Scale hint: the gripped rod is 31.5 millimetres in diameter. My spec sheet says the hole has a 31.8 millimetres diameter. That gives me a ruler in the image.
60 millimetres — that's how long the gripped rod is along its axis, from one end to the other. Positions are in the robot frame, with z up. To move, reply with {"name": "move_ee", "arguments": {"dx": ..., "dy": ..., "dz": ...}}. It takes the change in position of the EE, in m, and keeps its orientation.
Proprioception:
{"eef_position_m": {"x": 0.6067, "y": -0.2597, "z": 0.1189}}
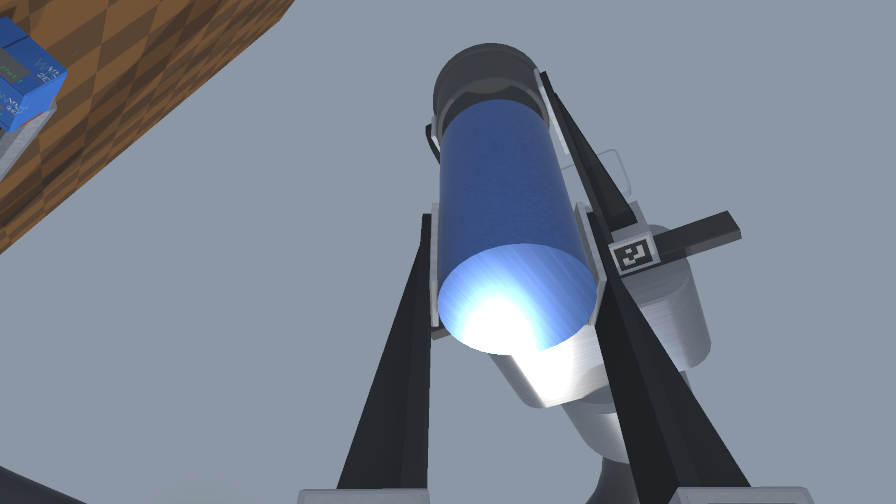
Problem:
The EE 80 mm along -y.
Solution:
{"name": "move_ee", "arguments": {"dx": 0.0000, "dy": -0.0800, "dz": 0.0000}}
